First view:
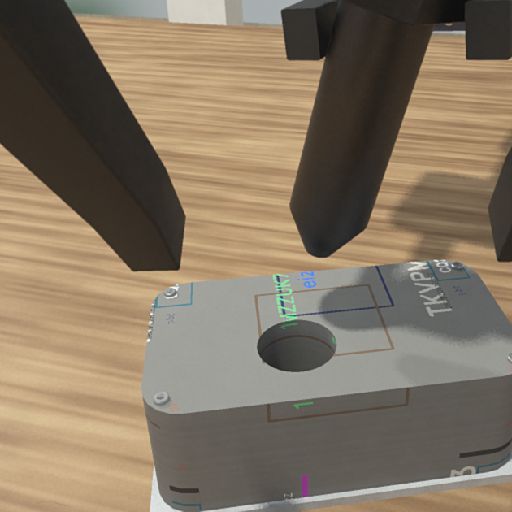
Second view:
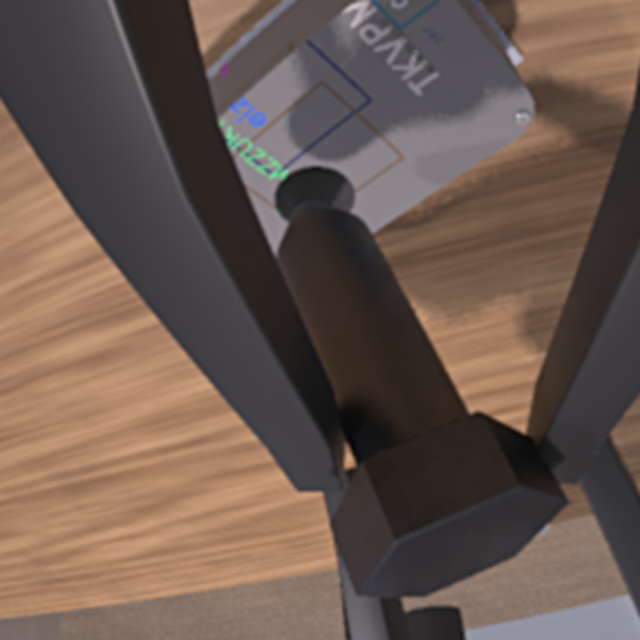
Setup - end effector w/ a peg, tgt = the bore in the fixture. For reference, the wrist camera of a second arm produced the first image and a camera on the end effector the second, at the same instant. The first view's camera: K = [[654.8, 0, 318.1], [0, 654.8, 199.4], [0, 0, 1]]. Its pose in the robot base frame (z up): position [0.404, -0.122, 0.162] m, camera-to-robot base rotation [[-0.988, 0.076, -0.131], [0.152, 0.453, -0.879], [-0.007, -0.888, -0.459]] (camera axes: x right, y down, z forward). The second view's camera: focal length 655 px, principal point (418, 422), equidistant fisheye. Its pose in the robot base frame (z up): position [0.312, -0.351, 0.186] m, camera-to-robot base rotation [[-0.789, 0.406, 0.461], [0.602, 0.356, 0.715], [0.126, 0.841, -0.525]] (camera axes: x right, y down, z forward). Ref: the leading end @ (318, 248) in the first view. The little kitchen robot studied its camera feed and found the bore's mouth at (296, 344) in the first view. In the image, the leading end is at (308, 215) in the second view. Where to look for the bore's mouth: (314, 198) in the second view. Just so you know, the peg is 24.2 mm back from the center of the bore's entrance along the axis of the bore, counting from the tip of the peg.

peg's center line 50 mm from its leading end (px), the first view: (364, 91)
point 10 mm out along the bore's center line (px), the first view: (296, 316)
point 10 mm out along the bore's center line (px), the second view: (315, 221)
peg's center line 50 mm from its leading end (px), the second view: (381, 373)
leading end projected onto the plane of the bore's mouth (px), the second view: (307, 158)
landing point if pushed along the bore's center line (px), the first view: (319, 317)
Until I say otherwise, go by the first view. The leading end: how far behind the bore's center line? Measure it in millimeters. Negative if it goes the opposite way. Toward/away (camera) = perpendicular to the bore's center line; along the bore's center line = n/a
12.2
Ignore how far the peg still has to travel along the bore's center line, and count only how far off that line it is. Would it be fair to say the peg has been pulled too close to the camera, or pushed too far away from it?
pushed
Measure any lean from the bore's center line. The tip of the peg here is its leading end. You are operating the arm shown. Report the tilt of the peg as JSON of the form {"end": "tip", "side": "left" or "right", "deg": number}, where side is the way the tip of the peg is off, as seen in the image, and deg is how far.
{"end": "tip", "side": "left", "deg": 13}
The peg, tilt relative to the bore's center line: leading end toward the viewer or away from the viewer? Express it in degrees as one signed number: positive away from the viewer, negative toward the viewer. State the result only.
8
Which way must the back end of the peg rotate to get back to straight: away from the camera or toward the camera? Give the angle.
Away from the camera, 8°
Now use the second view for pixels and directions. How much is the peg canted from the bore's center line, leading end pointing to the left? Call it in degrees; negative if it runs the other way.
15
